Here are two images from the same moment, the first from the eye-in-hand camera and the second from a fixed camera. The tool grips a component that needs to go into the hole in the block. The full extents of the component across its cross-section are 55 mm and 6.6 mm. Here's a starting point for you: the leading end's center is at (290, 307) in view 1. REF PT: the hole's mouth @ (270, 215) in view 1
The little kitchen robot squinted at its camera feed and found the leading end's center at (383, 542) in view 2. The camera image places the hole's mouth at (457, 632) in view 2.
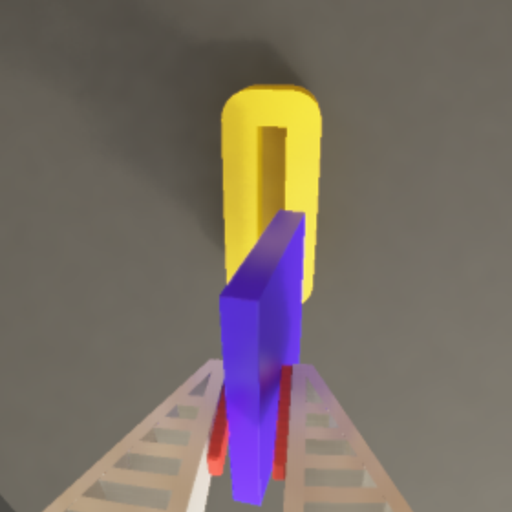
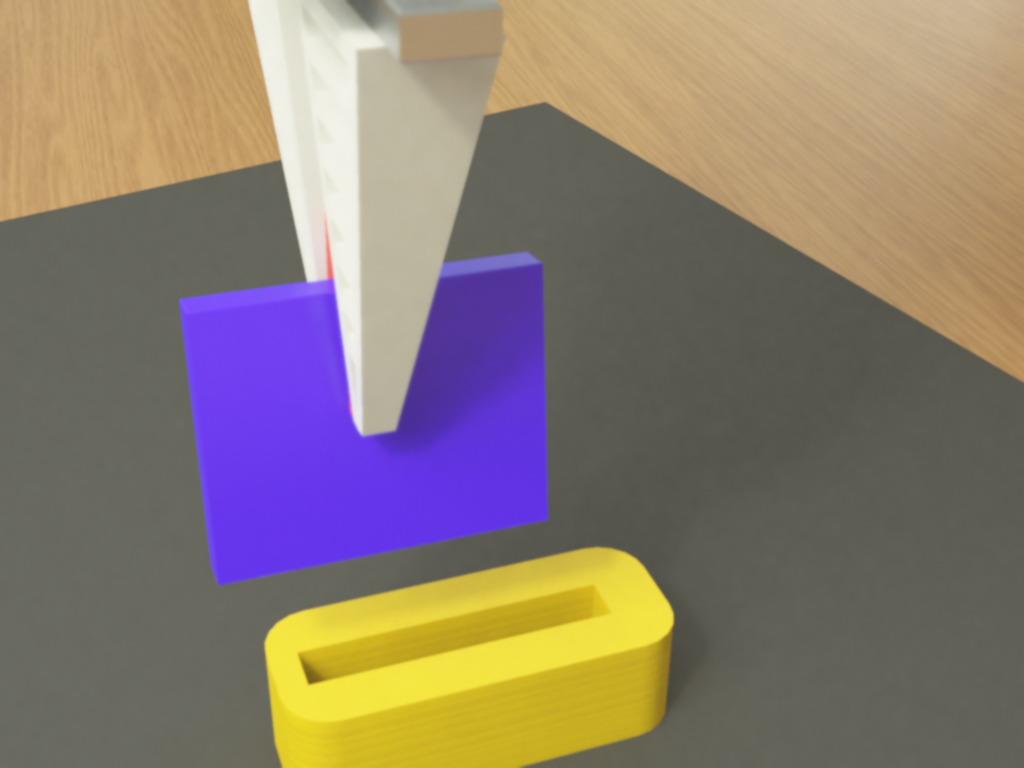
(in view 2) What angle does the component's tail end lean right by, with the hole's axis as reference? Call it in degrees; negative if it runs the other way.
-1
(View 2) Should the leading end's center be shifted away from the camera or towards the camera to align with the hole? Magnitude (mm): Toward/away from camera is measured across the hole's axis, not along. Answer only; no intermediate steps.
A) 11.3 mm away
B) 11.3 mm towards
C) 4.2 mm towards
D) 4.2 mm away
A
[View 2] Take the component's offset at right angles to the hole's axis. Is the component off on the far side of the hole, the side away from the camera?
No
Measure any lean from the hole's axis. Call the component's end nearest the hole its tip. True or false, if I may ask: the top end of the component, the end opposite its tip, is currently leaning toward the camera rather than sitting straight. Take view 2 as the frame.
False
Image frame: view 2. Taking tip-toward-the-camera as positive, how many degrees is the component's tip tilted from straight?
9 degrees
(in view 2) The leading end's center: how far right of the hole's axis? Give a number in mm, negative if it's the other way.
-12.2
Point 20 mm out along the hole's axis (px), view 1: (265, 241)
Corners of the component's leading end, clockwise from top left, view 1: (279, 209), (305, 211), (297, 385), (276, 382)
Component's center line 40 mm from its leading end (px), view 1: (250, 405)
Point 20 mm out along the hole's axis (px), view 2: (456, 545)
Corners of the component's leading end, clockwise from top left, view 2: (211, 566), (533, 503), (547, 520), (218, 586)
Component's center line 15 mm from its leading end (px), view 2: (378, 460)
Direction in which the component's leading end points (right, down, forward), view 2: [0.03, 0.92, 0.39]
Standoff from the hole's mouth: 30.1 mm
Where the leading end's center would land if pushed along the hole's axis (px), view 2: (389, 679)
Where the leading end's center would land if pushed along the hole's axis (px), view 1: (293, 258)
